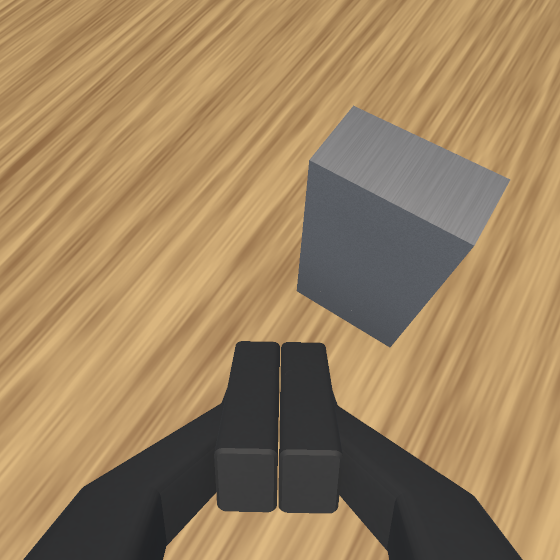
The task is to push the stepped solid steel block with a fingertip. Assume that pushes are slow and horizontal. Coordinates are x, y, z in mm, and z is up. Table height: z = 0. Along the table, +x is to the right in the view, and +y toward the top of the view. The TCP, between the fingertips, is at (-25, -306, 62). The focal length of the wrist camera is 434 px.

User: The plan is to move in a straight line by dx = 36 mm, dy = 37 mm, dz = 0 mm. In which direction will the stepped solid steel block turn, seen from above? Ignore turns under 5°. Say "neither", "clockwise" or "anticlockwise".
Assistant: anticlockwise

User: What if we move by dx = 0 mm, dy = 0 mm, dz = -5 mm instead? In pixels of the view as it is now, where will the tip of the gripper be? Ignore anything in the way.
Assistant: (280, 371)
